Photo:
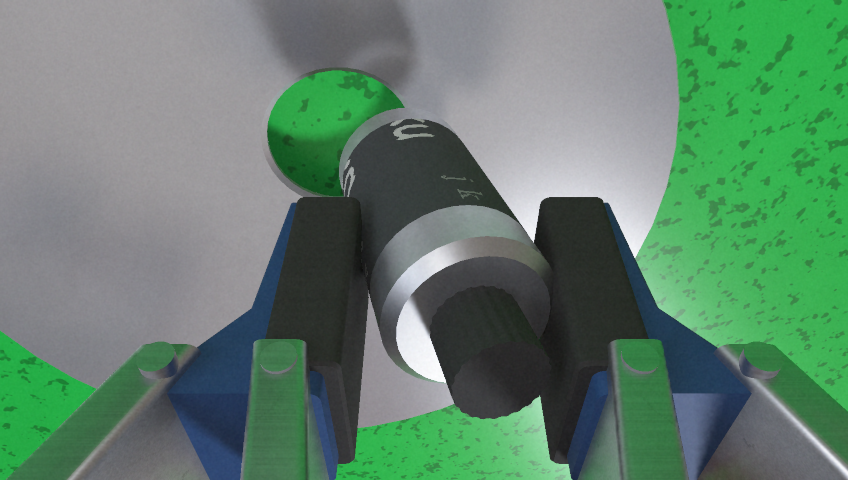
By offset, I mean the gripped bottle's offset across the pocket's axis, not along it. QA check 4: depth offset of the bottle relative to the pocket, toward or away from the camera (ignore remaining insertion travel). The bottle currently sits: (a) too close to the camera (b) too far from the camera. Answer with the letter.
a

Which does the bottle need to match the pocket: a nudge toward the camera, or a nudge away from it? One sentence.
It needs a nudge away from the camera.

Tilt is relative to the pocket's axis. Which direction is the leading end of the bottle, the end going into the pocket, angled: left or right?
left

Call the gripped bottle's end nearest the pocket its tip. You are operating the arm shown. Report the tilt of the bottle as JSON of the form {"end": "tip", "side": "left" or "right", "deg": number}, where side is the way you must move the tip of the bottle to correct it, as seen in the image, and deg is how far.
{"end": "tip", "side": "right", "deg": 7.1}

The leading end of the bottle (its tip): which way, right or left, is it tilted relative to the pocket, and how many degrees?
Left, 7.1°

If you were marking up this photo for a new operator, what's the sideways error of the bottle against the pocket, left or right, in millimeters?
Right, 13.1 mm

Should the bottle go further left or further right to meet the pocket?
left

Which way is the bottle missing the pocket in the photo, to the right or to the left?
It's missing it to the right.

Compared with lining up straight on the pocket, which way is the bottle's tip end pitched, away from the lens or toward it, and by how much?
Away from the lens, 5.5°

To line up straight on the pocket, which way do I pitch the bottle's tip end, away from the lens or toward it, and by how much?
Toward the lens, 5.5°

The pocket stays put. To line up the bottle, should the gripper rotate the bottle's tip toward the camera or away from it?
Rotate the tip 5.5° toward the camera.
